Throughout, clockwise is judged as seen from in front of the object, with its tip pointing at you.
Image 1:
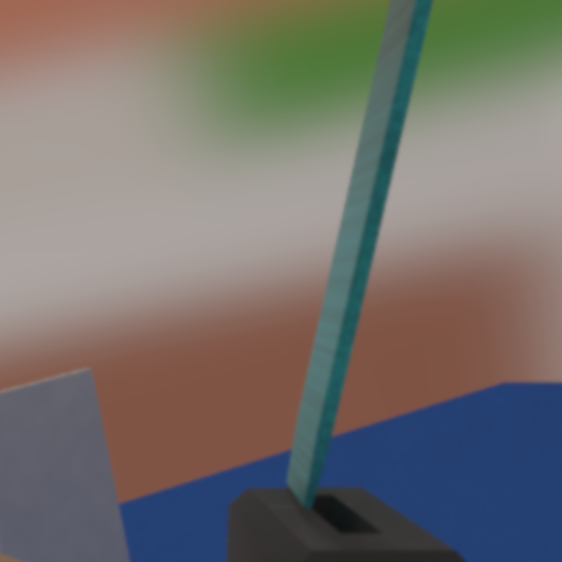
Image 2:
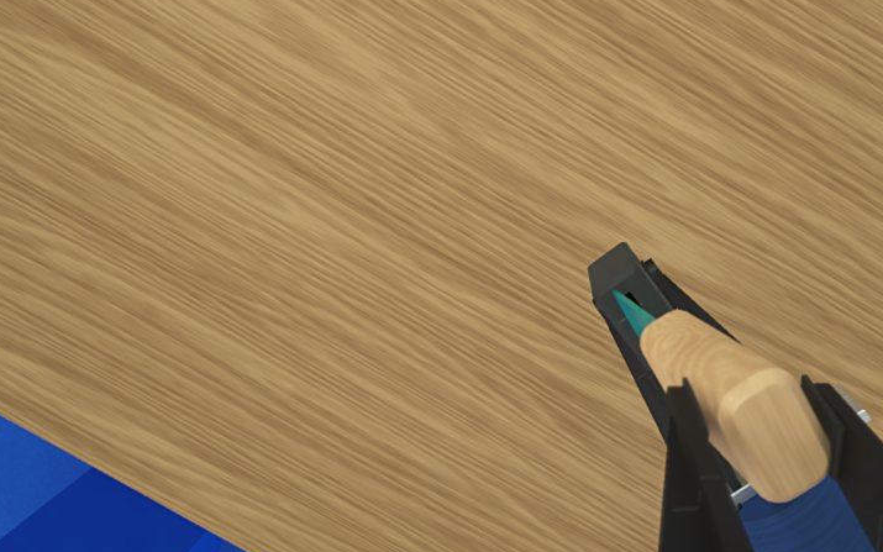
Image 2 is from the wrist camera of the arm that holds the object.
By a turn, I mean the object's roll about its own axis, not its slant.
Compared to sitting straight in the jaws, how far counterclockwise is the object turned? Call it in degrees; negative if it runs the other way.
-29.3
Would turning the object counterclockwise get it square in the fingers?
yes
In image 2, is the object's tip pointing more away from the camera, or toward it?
away
